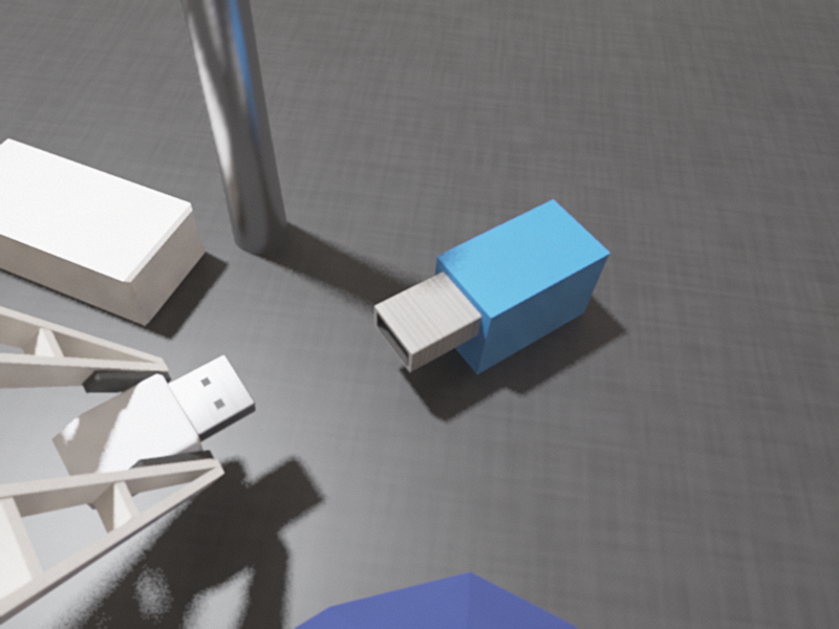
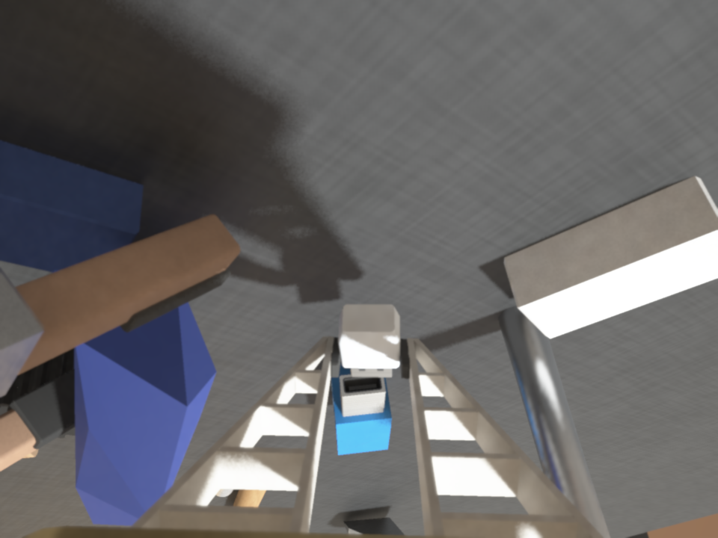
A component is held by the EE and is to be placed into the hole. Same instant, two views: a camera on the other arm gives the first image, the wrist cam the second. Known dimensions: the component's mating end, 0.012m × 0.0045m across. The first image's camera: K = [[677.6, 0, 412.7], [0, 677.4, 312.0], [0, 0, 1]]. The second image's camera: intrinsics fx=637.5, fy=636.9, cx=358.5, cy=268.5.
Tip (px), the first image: [240, 382]
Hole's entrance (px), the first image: [392, 339]
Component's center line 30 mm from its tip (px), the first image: [88, 466]
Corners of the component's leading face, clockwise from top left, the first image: [224, 354], [255, 402], [256, 411], [226, 363]
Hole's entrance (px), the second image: [362, 383]
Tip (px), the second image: [371, 370]
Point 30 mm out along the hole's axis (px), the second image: [363, 344]
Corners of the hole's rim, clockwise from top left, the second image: [343, 379], [379, 375], [381, 388], [345, 392]
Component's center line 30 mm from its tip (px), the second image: [368, 323]
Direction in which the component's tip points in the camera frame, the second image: [0.04, 0.54, 0.84]
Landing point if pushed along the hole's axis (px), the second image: [369, 413]
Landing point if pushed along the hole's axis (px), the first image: [390, 306]

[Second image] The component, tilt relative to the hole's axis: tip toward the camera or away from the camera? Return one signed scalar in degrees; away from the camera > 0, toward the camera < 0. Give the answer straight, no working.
1

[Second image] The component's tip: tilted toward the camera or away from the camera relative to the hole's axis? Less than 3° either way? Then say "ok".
ok

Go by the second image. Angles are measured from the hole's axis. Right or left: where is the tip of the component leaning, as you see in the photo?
right

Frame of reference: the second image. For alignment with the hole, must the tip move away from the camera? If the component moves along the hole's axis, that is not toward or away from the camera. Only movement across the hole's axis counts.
Yes

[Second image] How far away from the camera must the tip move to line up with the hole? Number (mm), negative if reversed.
10.7

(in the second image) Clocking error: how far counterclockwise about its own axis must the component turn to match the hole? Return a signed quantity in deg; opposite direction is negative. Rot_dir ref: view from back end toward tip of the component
8

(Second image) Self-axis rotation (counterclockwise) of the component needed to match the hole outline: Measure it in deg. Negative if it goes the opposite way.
8

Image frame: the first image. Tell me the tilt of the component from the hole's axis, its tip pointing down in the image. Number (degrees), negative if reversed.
-2

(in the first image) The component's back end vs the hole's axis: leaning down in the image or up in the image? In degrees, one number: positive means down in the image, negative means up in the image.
2
